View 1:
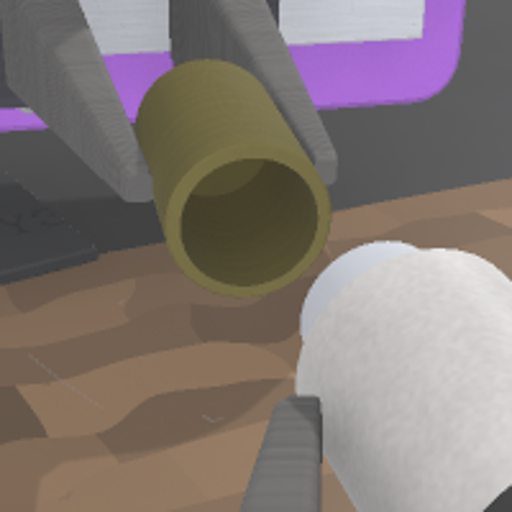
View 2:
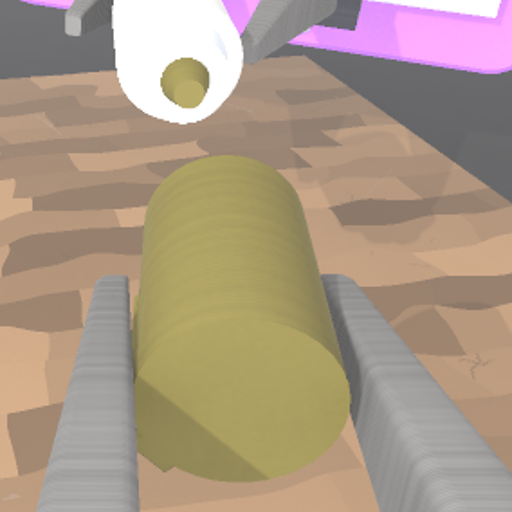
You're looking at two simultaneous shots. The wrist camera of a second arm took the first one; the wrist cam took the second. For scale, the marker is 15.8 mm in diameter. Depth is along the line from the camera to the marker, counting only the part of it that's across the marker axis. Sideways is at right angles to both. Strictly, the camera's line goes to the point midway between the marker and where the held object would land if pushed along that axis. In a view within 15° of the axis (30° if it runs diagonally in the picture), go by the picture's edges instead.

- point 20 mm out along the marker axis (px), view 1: (286, 203)
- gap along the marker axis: 28.7 mm
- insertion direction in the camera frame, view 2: [-0.03, -0.51, 0.86]

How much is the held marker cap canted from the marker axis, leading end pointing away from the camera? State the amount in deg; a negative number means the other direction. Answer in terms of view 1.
-3

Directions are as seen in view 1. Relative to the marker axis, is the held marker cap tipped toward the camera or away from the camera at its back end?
away
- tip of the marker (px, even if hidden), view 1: (352, 284)
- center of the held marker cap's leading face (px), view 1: (250, 224)

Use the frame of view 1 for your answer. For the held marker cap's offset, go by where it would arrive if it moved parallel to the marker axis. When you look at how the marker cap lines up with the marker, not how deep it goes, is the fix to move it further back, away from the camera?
No

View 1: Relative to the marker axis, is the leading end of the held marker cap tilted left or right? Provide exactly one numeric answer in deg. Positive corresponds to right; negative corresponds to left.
-5

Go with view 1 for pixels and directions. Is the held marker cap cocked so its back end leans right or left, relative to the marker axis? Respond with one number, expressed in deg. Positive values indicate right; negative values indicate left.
5
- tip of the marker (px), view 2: (189, 94)
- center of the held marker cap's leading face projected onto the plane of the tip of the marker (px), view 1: (334, 342)
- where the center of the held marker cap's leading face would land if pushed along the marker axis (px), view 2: (197, 132)

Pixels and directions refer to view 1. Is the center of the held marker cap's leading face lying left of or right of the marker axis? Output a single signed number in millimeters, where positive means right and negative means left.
-4.7

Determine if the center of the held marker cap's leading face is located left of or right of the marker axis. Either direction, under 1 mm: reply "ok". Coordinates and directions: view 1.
left
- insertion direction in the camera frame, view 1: [0.35, 0.46, -0.81]
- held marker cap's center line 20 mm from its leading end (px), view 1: (221, 161)
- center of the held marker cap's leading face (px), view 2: (223, 225)
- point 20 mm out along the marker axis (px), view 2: (205, 151)

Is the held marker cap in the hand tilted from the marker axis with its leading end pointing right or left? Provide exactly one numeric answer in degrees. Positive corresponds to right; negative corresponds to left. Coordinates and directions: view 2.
5

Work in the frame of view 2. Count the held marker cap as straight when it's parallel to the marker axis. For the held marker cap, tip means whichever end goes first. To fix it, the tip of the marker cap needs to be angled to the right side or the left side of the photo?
It needs to be angled to the left side.

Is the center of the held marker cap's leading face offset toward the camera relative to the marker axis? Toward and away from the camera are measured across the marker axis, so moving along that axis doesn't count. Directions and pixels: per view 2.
no

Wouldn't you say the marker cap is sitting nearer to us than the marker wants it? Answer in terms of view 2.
No
